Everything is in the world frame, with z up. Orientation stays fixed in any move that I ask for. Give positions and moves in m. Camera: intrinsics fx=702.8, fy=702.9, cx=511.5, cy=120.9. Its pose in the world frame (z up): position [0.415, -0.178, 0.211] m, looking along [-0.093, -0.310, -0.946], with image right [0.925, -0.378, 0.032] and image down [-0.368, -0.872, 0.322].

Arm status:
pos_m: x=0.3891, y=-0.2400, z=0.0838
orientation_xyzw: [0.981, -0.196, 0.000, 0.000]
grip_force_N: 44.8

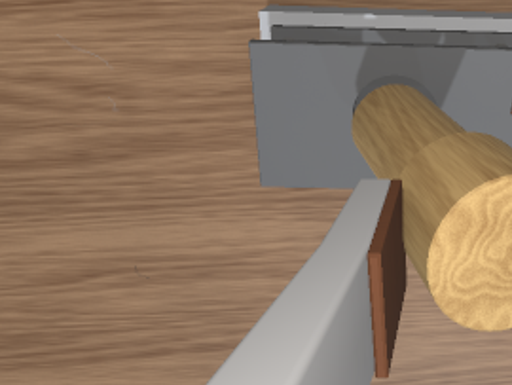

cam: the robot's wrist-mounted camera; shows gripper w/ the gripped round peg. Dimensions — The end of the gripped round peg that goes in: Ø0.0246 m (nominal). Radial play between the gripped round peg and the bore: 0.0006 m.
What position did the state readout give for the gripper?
x=0.3891, y=-0.2400, z=0.0838
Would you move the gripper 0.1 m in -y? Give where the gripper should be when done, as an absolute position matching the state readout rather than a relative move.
x=0.3891, y=-0.3400, z=0.0838
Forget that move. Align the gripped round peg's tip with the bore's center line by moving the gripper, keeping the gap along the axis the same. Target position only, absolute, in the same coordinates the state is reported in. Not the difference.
x=0.3893, y=-0.2394, z=0.0838
